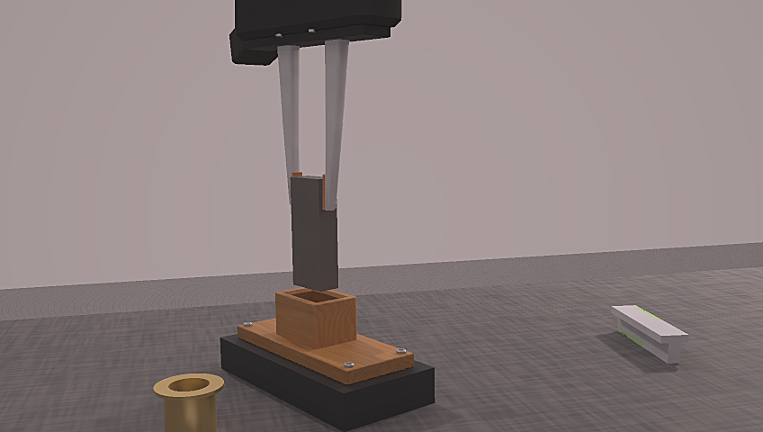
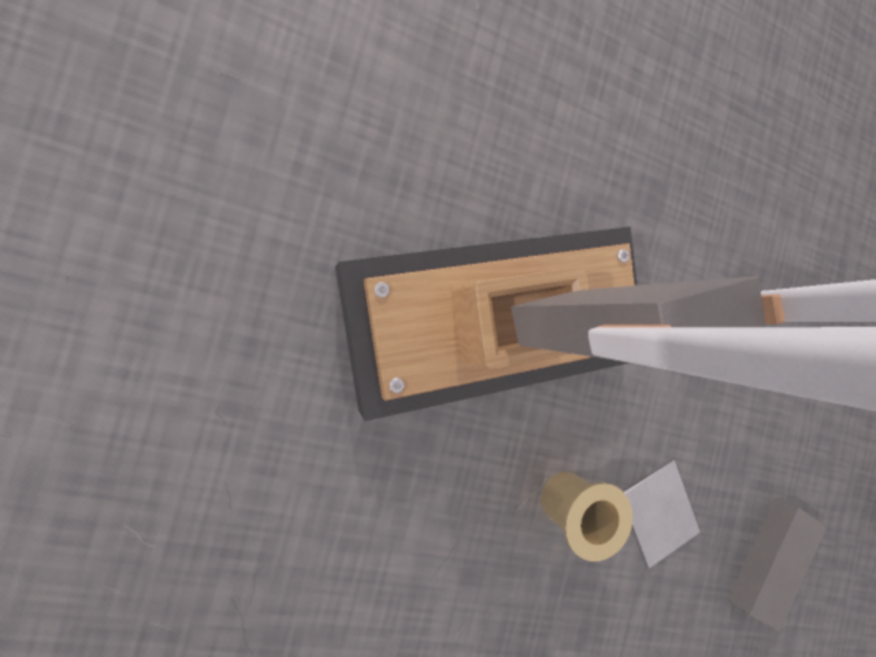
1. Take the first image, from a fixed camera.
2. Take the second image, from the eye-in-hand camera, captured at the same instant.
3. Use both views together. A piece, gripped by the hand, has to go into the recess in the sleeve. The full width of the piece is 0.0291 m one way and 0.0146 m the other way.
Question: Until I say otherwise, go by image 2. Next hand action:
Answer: Turn the piece 4 degrees clockwise, as seen from its tail end. Then guide it straight in.
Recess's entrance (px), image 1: x=315, y=294
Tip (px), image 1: x=315, y=286
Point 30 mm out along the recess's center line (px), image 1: x=313, y=249
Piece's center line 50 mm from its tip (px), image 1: x=313, y=210
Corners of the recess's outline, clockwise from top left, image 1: x=287, y=292, x=313, y=287, x=343, y=296, x=317, y=301
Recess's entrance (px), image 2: x=538, y=317
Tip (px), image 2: x=549, y=317
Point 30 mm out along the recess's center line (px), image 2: x=585, y=318
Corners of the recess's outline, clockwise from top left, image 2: x=493, y=296, x=574, y=284, x=581, y=335, x=500, y=351
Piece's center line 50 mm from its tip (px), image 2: x=646, y=319
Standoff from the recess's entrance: 5.5 mm
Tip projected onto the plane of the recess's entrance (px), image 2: x=541, y=317
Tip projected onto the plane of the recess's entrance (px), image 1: x=315, y=294
